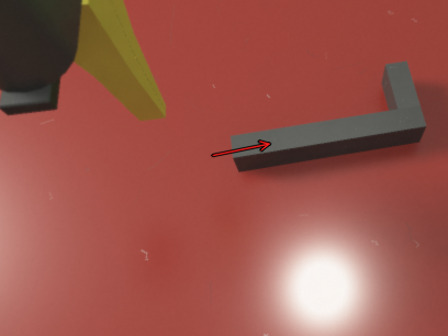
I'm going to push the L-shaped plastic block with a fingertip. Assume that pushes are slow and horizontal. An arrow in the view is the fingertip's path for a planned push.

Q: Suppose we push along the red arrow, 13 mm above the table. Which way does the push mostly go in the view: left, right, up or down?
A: right

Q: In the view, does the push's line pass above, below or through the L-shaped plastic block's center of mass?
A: Through it

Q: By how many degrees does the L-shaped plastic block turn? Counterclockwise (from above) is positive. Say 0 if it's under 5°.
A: 0
